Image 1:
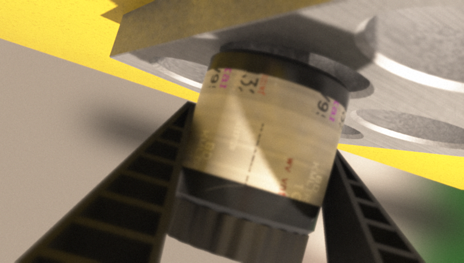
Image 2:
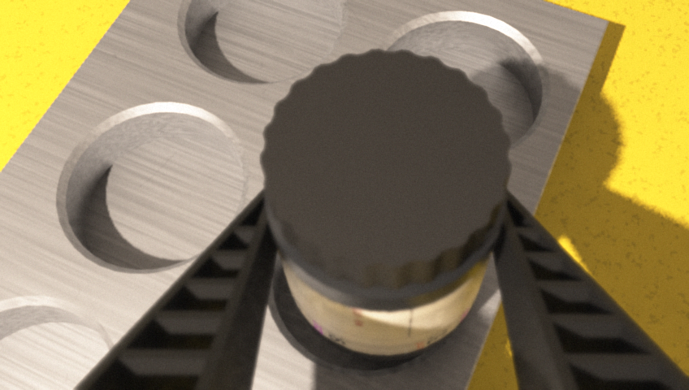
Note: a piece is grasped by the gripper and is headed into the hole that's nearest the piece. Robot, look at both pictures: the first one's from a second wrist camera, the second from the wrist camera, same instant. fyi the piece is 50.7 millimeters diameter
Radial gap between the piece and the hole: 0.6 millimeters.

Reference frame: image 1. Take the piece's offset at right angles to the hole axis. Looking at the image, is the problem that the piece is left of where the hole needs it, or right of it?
It's left of it.

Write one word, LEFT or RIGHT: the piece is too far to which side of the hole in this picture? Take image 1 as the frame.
LEFT

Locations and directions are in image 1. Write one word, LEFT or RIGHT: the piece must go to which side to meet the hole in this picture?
RIGHT
